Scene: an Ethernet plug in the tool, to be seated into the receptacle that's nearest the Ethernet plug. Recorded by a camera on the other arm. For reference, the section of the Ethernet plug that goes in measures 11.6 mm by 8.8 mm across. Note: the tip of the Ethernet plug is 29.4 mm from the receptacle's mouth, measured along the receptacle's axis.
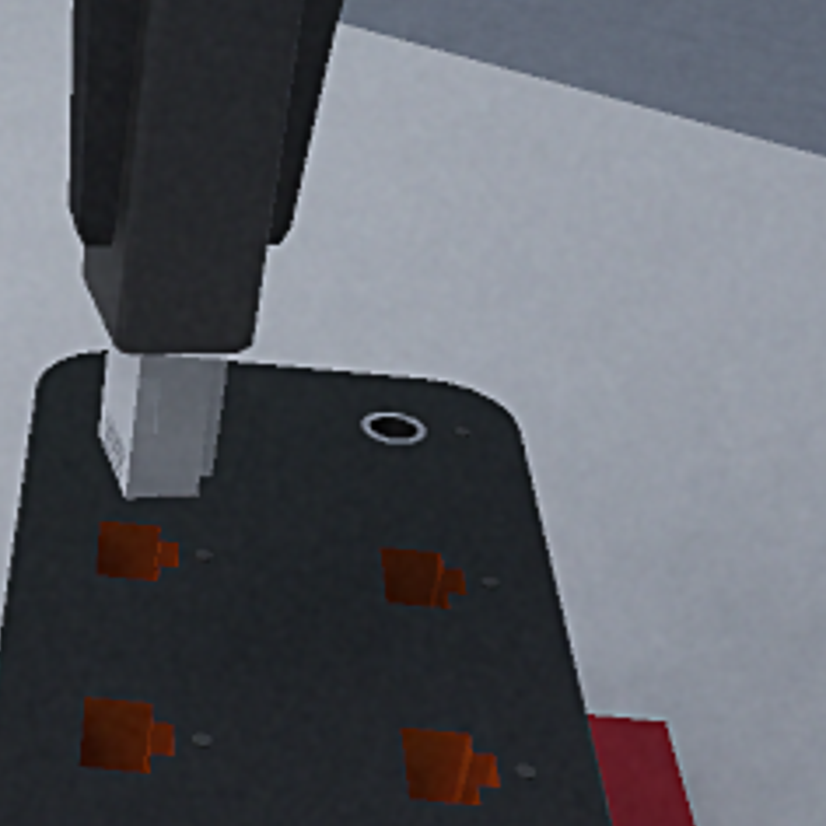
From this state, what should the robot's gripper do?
Roll the Ethernet plug 14.1 degrees clockwise, as seen from its top. Move the Ethernet plug 2 mm toward the viewer. Then guide it straight in.
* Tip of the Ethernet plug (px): x=146, y=466
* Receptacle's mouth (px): x=116, y=734
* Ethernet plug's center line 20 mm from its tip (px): x=171, y=260
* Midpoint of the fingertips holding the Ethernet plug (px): x=177, y=236
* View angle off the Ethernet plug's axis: 61.3 degrees
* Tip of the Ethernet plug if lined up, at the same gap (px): x=147, y=474
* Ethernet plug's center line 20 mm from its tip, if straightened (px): x=171, y=260
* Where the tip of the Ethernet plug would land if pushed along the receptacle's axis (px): x=116, y=725
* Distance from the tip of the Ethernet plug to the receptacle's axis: 2 mm
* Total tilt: 0.0 degrees
